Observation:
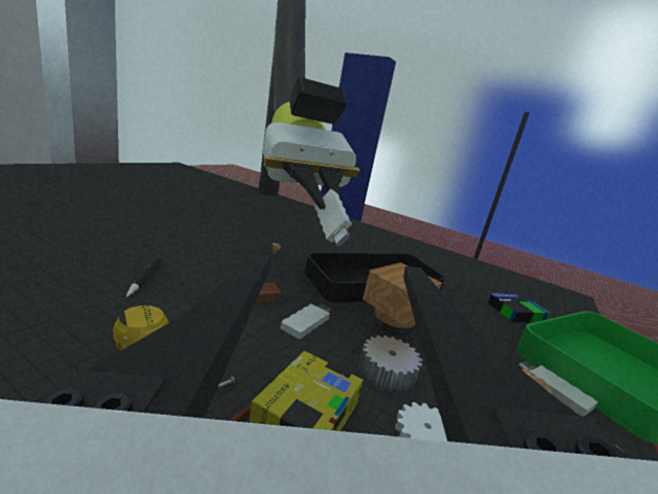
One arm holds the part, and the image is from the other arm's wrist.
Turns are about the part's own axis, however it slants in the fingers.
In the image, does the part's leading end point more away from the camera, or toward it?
toward

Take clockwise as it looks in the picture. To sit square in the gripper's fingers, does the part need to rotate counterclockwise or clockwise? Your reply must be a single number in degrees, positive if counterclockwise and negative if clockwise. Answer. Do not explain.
29

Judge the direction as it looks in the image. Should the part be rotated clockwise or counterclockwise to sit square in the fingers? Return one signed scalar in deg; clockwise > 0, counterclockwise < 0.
-29

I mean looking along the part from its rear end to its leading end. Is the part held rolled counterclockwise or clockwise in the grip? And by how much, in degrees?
counterclockwise, 29°
